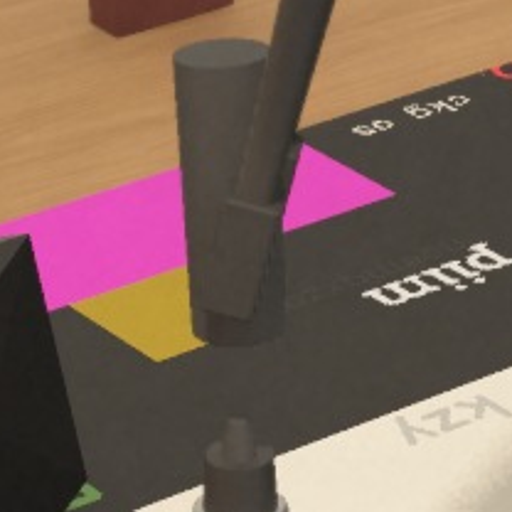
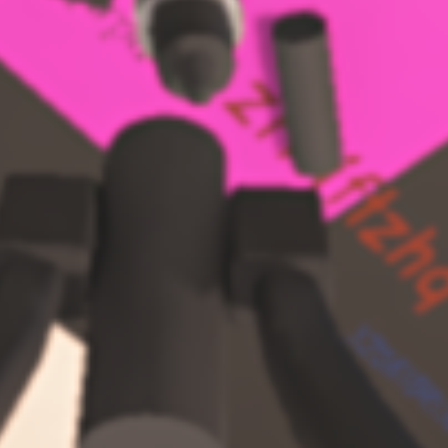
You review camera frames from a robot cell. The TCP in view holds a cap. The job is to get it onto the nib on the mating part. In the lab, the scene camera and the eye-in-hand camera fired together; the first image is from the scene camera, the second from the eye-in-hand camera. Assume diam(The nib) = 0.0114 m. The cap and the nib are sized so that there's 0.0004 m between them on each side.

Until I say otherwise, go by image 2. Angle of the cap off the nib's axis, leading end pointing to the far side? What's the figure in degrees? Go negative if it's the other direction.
-3
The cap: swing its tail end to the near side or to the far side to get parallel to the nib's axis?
Near side
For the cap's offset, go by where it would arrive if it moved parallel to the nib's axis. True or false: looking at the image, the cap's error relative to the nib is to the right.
False
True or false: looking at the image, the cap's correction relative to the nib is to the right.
True
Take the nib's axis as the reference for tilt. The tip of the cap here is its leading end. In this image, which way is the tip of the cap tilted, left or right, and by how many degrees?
Right, 6 degrees
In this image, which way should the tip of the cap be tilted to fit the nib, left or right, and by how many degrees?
Left, 6 degrees
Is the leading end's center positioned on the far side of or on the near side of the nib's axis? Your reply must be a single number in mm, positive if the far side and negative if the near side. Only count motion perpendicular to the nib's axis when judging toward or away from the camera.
-1
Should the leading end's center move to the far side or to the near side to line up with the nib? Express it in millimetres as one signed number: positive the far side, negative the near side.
+1
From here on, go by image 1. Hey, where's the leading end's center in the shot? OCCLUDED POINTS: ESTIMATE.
(240, 329)
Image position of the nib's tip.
(238, 418)
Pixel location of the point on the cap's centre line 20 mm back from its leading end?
(232, 202)
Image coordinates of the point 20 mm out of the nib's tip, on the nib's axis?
(236, 298)
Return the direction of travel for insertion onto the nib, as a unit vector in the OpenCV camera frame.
[-0.02, 0.92, 0.38]
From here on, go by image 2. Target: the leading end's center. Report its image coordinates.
(166, 159)
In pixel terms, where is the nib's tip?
(200, 96)
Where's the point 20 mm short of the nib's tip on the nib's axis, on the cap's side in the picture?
(215, 200)
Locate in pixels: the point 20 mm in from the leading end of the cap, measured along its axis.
(159, 285)
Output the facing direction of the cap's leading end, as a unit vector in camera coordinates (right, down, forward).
[-0.04, -0.60, 0.80]
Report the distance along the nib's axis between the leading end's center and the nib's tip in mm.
12 mm
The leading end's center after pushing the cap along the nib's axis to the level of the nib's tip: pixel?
(159, 97)
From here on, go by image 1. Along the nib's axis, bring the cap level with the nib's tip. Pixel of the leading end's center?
(241, 402)
